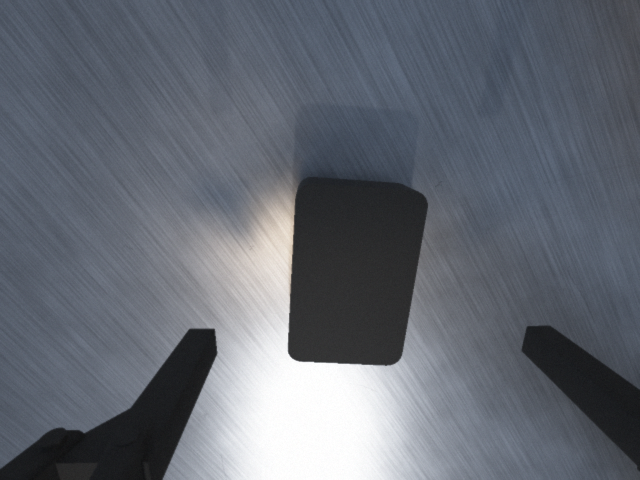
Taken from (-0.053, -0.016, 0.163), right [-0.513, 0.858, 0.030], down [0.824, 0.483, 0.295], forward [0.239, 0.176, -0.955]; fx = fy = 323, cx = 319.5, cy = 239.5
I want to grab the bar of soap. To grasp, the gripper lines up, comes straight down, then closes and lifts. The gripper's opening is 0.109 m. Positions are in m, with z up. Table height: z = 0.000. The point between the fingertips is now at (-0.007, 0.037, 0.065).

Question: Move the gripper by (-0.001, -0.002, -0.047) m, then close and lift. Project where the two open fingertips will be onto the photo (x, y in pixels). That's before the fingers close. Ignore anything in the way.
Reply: (239, 280) and (461, 280)

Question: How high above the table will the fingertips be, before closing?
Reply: 0.019 m

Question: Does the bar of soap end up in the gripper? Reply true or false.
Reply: true

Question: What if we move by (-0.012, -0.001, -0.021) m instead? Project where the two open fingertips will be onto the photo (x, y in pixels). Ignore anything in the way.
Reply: (242, 287) and (508, 286)

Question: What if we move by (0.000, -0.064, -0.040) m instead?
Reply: (105, 222) and (358, 223)

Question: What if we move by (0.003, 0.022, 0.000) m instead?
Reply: (268, 373) and (562, 369)
